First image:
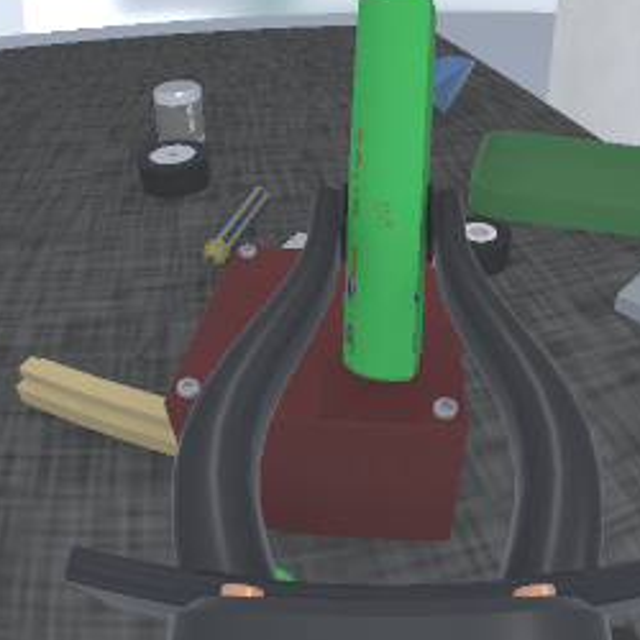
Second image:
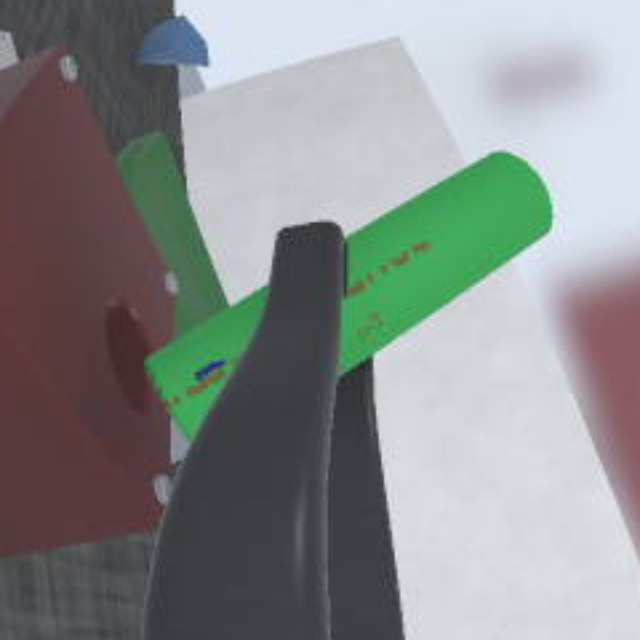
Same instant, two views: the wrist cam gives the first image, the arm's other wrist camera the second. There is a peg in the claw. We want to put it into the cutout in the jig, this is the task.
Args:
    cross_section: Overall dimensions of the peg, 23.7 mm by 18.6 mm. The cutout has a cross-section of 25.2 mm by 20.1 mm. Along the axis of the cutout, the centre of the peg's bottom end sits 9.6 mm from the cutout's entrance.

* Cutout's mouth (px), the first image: (391, 343)
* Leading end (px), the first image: (390, 365)
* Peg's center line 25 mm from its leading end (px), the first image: (394, 269)
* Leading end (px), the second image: (172, 414)
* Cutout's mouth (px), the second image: (134, 357)
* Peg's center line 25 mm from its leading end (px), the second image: (279, 346)
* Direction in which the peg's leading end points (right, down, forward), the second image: [-0.80, 0.51, -0.33]
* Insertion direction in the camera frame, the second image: [-0.96, 0.28, -0.03]
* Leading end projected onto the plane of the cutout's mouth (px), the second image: (129, 426)
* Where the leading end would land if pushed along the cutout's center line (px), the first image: (389, 391)

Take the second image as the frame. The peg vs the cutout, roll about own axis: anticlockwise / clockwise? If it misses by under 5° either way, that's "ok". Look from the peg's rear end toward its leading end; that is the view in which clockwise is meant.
Clockwise

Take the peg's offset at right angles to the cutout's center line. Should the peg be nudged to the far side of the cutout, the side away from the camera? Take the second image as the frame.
Yes

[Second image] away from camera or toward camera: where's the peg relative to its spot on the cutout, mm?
toward camera, 13.7 mm

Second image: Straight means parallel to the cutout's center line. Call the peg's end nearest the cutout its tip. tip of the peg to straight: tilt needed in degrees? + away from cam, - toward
+17.7°

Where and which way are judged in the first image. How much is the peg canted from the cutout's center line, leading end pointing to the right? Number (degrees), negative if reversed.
-0.8

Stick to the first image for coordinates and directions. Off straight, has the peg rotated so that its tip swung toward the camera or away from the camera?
Toward the camera

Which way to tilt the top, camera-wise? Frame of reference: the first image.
Toward the camera.
